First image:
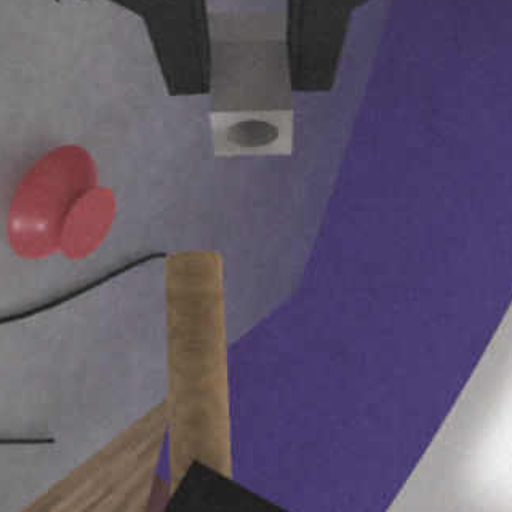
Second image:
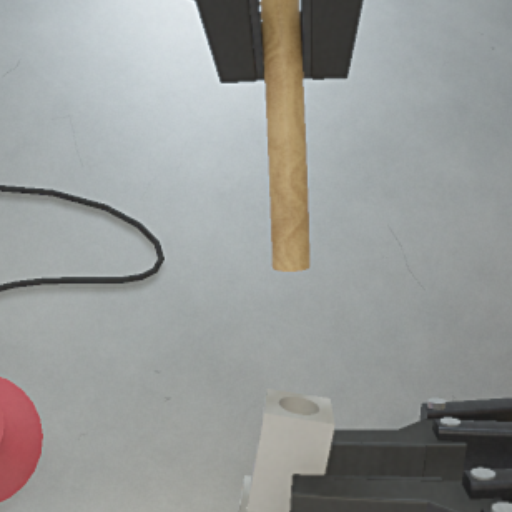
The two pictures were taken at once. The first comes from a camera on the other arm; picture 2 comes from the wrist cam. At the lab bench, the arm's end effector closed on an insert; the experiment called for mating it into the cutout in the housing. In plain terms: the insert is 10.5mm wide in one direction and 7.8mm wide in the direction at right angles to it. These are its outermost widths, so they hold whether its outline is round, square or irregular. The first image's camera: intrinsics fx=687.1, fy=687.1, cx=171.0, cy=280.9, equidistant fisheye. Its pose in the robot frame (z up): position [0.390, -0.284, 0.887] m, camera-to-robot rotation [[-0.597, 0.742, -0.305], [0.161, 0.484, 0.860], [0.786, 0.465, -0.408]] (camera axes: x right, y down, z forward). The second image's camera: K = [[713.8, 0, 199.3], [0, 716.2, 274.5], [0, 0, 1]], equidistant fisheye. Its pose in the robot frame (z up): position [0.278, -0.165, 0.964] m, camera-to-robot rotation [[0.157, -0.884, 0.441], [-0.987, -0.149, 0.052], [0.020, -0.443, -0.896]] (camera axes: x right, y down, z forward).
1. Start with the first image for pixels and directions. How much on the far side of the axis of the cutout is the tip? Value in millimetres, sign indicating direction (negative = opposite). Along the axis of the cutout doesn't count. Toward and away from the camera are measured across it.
6.3
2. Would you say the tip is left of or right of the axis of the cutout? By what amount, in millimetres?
left, 11.3 mm
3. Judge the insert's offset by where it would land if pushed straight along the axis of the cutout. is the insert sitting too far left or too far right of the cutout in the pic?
too far left
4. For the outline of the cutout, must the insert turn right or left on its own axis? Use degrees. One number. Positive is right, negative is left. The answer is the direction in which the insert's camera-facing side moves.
0
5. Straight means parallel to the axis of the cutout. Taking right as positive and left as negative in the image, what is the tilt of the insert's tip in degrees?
-3°
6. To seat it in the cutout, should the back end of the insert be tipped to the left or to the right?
left
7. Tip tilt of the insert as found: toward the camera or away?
As found, the tip is tilted 10° toward the camera.
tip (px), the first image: [192, 258]
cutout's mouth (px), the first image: [252, 133]
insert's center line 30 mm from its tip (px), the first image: [198, 420]
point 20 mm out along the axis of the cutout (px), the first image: [254, 217]
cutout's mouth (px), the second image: [299, 405]
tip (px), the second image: [291, 267]
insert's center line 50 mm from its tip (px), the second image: [280, 19]
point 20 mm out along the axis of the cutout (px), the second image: [317, 305]
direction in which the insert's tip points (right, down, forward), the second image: [0.05, 0.98, 0.17]
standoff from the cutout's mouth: 25.0 mm
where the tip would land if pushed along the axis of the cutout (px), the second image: [271, 384]
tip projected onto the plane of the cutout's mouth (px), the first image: [196, 154]
